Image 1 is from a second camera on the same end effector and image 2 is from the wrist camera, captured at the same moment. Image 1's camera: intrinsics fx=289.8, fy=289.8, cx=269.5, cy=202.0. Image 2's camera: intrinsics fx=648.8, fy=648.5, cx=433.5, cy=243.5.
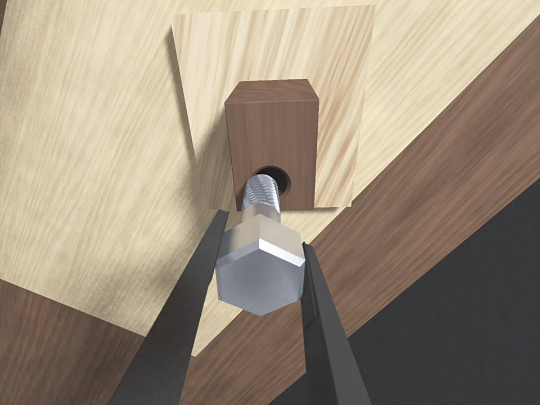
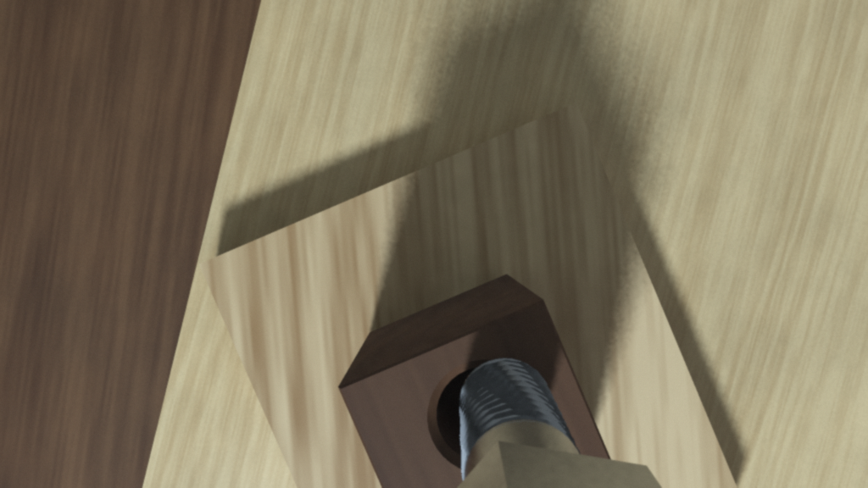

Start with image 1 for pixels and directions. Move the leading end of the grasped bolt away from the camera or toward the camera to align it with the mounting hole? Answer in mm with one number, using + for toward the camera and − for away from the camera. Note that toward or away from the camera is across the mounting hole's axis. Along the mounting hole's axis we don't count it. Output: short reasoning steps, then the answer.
Image 1: tip at [261, 188], mounting hole at [269, 185]
Image 2: tip at [504, 400], mounting hole at [485, 417]
Let g be the gap along the axis, d the offset away from image 1's camera, and s the offset to the right in image 1
s ≈ -5.0 mm
In image 1 it looks 2.5 mm out along the axis: 0.46 g + 0.89 d + 0.03 s = 2.5
In image 2 it looks -2.4 mm out along the axis: 0.3 g - 0.95 d + 0.03 s = -2.4
Solving: g = 0.7 mm, d = 2.6 mm
So: 2.6

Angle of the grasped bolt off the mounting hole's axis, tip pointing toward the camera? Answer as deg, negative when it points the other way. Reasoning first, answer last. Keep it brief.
If it were straight, the grasped bolt would be seen about 28° from end-on
It's seen about 25° from end-on
Its tail end leans 28 - 25 = 3° toward the camera, so its tip points away from the camera
So: -3

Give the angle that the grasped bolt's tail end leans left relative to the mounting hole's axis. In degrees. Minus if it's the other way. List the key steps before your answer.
Tip at [261, 188]
50 mm back along its center line: [260, 236]
If it were straight, that would be at [255, 241]
The difference has a component of 4.5 px right
At about 2.24 px/mm, that's 4.5 / 2.24 = 2.0 mm
Its tail end leans asin(2.0 / 50) = 2° that way, so its tip points left
So: -2

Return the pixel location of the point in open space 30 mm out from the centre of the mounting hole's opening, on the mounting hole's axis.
[268, 212]

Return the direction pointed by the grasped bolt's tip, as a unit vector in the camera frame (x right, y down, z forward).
[-0.02, -0.46, 0.89]

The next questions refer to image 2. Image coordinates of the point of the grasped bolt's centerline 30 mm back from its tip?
[519, 461]

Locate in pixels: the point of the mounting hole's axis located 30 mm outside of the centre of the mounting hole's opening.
[498, 469]

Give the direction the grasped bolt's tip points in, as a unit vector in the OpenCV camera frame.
[0.02, -0.11, 0.99]

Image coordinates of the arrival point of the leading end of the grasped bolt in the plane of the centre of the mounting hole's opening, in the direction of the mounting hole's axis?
[503, 399]

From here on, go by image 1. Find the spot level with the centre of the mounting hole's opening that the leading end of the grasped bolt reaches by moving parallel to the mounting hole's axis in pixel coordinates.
[261, 188]
